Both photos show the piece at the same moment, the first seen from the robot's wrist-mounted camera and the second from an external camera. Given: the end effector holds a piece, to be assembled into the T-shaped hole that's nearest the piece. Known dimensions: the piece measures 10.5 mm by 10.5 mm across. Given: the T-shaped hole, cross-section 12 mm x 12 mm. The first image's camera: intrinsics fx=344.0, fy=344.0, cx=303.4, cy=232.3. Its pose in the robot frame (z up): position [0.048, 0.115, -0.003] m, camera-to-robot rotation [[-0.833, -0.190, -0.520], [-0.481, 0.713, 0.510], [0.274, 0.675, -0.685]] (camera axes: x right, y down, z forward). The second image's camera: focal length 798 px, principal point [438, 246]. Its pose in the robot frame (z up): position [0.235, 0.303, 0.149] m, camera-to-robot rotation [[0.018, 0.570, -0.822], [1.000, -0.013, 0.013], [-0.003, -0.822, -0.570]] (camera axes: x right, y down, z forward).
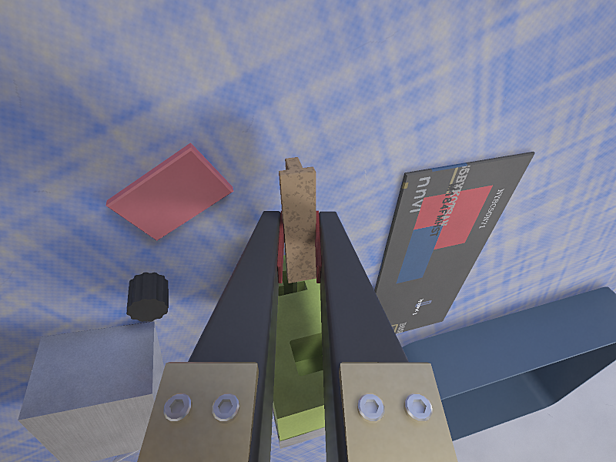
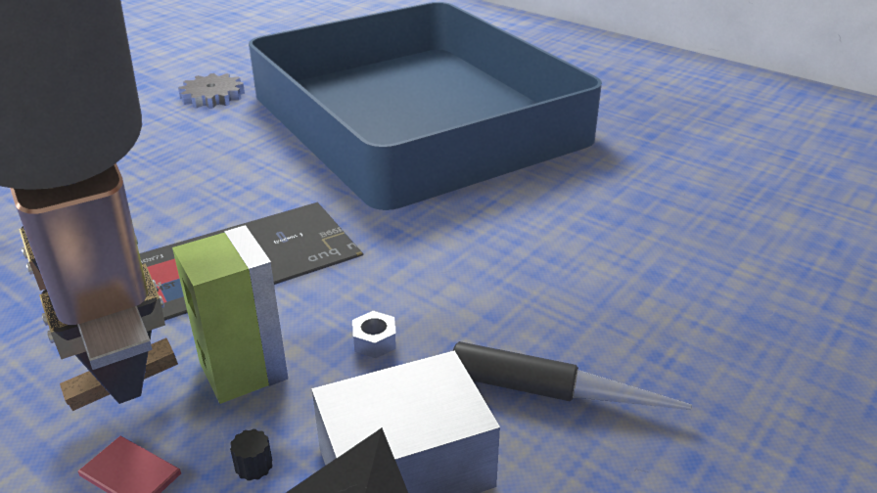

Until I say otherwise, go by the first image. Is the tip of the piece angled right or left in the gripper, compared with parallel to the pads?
right
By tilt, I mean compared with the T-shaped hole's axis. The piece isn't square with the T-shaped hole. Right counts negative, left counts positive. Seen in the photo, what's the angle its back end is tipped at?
2°
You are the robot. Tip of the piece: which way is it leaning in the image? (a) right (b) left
a
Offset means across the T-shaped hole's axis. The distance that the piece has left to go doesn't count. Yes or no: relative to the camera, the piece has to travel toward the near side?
No
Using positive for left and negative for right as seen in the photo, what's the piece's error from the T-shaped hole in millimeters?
-4.0 mm
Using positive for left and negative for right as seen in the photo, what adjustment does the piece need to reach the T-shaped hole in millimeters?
+4.0 mm
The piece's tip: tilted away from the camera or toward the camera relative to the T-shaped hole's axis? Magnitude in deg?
toward, 6°
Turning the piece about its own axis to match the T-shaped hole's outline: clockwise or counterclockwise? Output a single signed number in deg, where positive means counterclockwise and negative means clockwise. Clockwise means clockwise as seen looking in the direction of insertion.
+4
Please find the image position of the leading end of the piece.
[299, 271]
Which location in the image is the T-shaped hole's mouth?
[289, 281]
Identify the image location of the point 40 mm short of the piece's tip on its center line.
[295, 179]
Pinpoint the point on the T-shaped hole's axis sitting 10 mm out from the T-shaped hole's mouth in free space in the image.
[289, 265]
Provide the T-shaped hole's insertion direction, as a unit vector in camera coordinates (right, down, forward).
[-0.01, 0.71, 0.70]
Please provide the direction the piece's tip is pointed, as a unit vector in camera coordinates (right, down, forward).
[0.03, 0.78, 0.63]
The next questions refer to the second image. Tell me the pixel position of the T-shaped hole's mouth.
[202, 356]
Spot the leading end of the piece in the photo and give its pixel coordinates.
[173, 353]
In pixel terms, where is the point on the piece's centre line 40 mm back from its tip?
[79, 394]
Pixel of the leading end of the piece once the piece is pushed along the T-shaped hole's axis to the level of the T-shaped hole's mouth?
[198, 344]
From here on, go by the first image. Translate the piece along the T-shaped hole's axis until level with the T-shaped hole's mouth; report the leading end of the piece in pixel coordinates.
[299, 288]
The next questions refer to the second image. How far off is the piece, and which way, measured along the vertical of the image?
5.4 mm toward the top
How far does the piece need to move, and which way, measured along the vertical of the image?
5.4 mm toward the bottom
